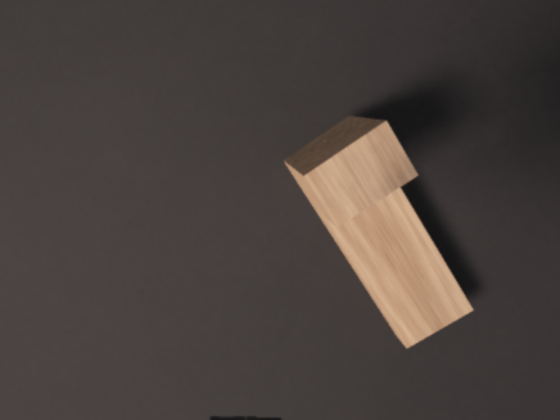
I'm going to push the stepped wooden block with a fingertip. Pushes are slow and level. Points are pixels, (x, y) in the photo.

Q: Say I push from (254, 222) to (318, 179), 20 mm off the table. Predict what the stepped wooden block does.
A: It slides, and turns clockwise by about 20° (seen from above).
